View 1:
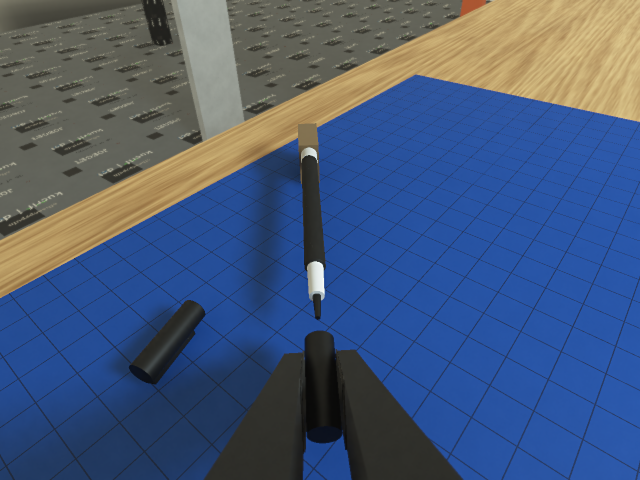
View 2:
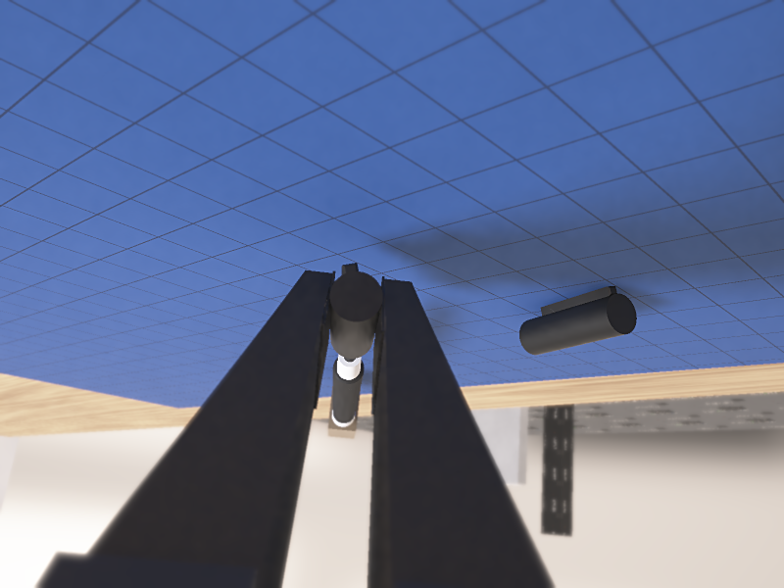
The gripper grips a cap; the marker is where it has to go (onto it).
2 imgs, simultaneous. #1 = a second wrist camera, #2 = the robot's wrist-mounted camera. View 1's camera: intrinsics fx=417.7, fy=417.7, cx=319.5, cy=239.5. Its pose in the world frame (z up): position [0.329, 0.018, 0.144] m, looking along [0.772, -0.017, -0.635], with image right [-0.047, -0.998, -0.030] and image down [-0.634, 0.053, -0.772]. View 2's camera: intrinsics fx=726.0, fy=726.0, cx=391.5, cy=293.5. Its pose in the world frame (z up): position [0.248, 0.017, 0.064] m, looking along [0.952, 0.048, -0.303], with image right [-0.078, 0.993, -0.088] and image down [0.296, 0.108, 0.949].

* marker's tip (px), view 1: x=317, y=318
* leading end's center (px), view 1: x=319, y=339
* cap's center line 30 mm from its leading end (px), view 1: x=323, y=419
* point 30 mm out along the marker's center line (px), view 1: x=321, y=390
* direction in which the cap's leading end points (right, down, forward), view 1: [-0.05, -0.63, 0.77]
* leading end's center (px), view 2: x=351, y=337
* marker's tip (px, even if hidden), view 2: x=350, y=346
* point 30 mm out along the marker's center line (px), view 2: x=354, y=315
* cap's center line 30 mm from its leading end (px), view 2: x=355, y=302
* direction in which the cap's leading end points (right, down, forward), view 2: [-0.08, 0.30, 0.95]
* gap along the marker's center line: 10 mm
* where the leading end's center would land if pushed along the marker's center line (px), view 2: x=350, y=346
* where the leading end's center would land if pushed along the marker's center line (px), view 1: x=317, y=318
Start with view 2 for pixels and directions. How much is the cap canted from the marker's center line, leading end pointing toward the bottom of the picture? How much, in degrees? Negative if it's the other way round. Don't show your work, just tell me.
0
